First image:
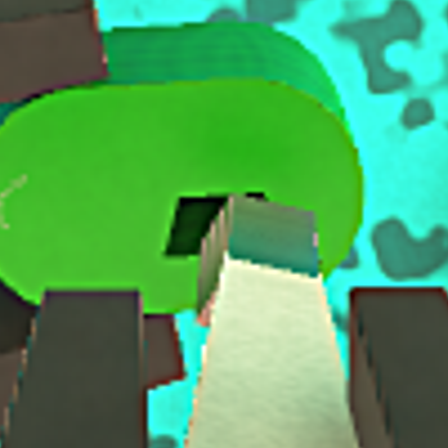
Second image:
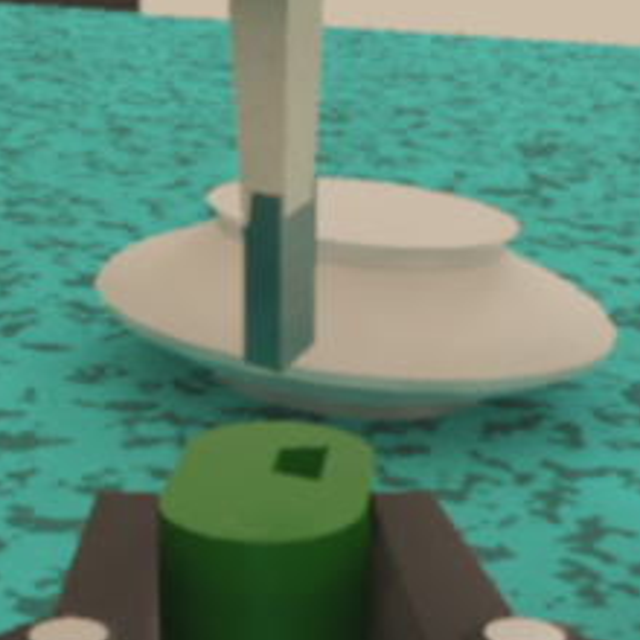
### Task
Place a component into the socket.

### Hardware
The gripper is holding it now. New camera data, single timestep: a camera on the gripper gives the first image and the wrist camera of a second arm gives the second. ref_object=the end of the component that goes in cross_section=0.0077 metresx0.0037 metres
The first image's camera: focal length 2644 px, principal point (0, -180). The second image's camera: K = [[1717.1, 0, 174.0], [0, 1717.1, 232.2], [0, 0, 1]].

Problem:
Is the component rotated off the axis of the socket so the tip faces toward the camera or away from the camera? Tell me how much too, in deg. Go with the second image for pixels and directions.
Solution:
Away, 4 degrees
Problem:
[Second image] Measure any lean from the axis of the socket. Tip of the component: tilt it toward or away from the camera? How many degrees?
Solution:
Toward, 4°
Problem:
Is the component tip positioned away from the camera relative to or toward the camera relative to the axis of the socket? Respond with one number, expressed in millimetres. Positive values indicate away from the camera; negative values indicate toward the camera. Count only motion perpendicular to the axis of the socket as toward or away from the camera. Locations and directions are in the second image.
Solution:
3
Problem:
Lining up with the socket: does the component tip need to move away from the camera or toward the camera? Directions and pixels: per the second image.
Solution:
Toward
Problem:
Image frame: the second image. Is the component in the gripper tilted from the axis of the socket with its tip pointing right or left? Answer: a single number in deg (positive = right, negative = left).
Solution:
0
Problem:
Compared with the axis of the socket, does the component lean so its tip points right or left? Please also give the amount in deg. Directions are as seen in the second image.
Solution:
0 degrees
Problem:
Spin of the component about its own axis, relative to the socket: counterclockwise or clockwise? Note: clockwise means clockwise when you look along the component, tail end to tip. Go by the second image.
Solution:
Clockwise
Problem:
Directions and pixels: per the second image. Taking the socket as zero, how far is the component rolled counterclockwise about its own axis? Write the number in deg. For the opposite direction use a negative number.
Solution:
-16
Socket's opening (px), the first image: (222, 224)
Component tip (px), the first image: (266, 228)
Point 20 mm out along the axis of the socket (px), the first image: (239, 330)
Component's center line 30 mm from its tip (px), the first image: (265, 411)
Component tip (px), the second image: (277, 356)
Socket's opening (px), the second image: (299, 461)
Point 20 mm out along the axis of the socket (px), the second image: (302, 221)
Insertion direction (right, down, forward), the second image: [0.01, 0.97, 0.22]
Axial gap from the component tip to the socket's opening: 8 mm
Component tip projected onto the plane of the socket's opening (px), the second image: (276, 449)
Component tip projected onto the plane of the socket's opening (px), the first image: (259, 190)
